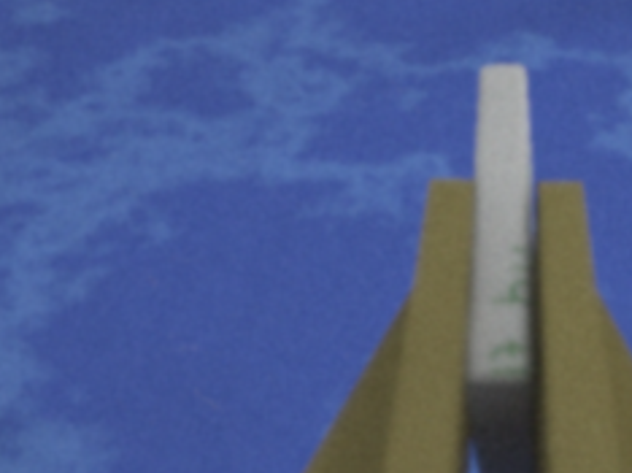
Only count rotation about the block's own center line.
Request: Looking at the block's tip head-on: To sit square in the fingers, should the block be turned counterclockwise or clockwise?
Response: Counterclockwise
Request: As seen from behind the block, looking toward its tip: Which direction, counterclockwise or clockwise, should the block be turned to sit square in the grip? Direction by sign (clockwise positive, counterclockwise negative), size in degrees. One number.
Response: 4.5
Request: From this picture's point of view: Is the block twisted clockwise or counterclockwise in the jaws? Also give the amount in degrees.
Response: Counterclockwise, 4.5°
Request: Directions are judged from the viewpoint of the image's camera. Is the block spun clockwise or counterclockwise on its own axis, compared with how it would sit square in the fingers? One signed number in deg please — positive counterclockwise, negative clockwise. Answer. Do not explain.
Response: 4.5
